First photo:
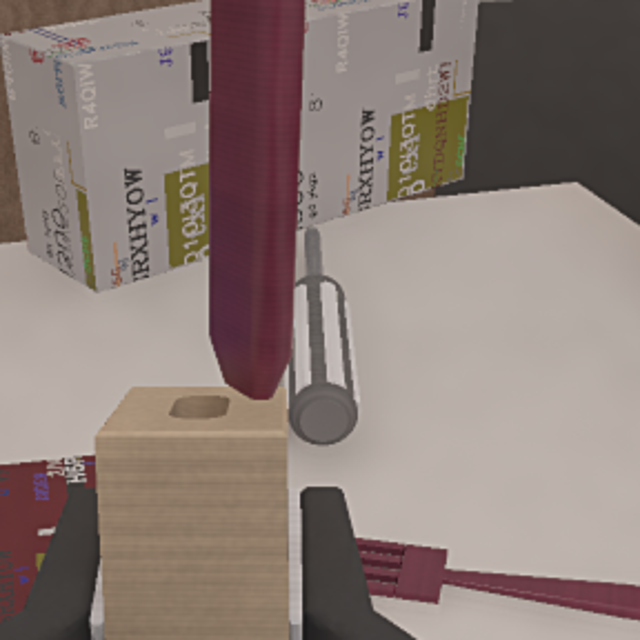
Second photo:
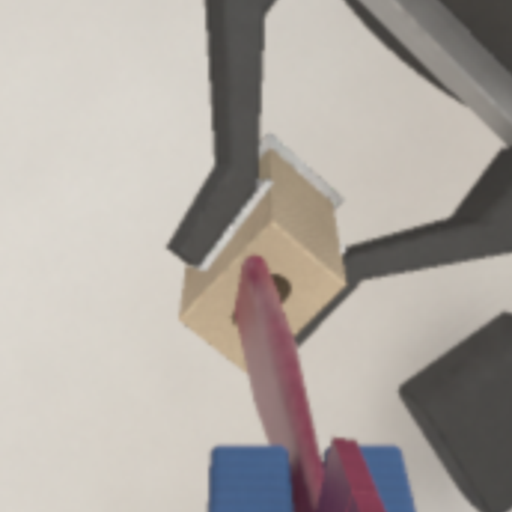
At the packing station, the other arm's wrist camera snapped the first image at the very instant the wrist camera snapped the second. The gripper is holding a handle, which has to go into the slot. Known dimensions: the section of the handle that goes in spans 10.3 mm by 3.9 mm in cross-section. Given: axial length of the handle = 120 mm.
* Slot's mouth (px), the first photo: (200, 406)
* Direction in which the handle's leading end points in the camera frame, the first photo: [-0.04, 0.90, 0.44]
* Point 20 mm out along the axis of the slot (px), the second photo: (261, 364)
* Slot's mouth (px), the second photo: (261, 303)
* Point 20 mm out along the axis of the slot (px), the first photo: (193, 169)
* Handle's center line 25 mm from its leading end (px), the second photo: (263, 332)
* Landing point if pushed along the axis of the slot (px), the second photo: (249, 277)
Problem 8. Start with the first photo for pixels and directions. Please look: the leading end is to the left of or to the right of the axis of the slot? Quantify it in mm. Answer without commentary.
Right, 4.2 mm
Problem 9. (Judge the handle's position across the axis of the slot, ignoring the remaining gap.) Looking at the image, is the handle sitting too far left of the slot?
No
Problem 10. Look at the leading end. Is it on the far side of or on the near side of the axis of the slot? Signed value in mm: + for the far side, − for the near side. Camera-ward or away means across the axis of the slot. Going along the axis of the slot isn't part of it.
-2.3
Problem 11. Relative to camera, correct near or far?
Far
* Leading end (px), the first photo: (248, 388)
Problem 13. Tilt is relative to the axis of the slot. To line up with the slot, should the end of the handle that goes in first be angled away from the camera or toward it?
toward
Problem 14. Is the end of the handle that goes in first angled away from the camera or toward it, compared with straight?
away
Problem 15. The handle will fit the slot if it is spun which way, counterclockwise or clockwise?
clockwise
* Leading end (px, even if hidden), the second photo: (248, 282)
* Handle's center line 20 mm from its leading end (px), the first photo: (253, 147)
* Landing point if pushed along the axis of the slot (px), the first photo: (248, 410)
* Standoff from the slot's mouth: 1.9 mm
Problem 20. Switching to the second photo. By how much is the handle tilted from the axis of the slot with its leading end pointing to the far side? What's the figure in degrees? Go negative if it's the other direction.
9
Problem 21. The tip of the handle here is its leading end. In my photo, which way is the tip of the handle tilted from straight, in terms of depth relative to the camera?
Away from the camera
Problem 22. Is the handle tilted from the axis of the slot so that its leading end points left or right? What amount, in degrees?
Left, 5°
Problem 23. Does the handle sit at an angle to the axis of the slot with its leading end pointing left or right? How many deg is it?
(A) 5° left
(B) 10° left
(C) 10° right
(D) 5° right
A
